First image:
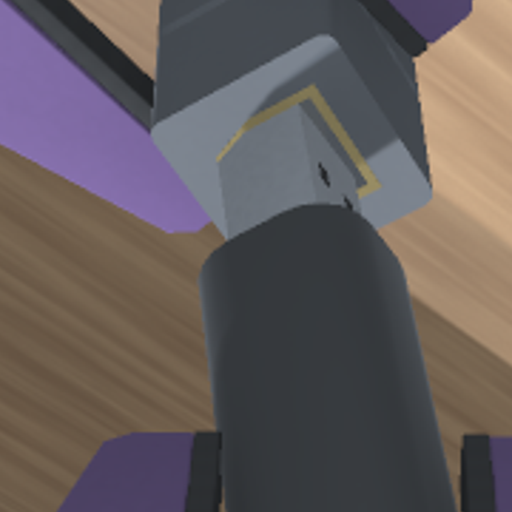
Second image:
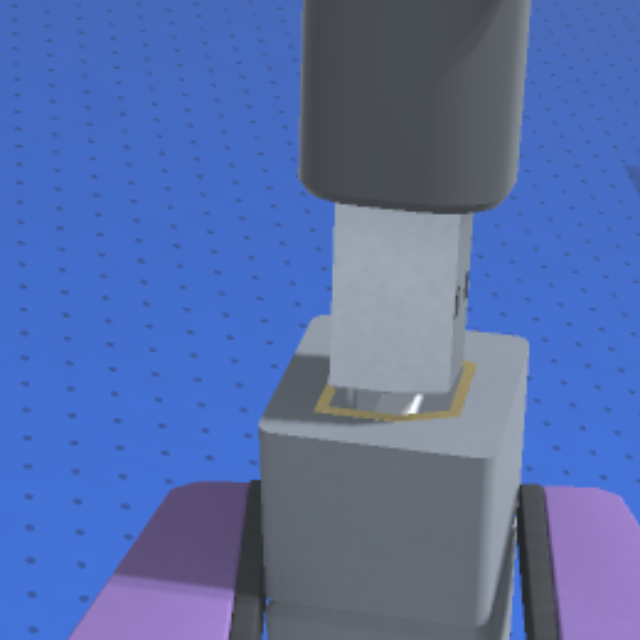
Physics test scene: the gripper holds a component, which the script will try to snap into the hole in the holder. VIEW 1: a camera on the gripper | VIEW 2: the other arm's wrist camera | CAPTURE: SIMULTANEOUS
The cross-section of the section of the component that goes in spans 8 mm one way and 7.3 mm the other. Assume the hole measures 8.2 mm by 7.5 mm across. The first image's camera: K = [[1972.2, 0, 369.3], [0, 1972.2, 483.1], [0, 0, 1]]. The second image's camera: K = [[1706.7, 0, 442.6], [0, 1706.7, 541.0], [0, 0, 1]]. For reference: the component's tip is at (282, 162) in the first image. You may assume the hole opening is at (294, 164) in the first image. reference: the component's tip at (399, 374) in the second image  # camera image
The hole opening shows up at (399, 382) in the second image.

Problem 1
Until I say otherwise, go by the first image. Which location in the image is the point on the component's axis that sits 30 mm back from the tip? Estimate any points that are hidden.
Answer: (335, 478)

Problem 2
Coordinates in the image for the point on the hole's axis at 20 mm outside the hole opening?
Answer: (300, 327)

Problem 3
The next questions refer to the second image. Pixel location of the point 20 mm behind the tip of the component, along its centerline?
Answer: (415, 51)

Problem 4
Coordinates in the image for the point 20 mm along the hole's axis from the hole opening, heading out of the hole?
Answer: (404, 81)

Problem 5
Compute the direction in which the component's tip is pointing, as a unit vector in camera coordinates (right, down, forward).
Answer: [-0.06, 0.90, 0.43]

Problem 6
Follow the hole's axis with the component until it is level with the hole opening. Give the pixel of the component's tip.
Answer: (399, 392)

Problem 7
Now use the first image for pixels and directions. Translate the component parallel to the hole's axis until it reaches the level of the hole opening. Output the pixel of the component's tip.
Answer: (281, 152)

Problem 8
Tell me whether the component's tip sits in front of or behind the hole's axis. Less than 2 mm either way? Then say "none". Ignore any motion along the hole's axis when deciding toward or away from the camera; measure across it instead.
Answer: none

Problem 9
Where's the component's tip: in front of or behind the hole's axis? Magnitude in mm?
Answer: in front, 1 mm

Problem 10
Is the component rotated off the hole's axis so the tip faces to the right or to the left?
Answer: left

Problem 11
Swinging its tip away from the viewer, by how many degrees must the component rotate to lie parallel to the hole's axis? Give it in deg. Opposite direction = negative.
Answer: 9

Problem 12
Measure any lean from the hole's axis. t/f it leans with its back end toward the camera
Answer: false
